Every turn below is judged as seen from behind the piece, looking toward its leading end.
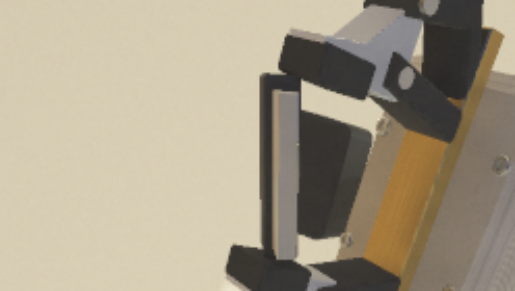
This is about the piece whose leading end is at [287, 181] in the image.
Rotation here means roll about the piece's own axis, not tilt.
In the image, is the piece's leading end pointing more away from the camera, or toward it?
Toward

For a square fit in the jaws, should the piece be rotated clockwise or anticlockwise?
Anticlockwise

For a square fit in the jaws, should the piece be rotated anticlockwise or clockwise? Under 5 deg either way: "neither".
Anticlockwise
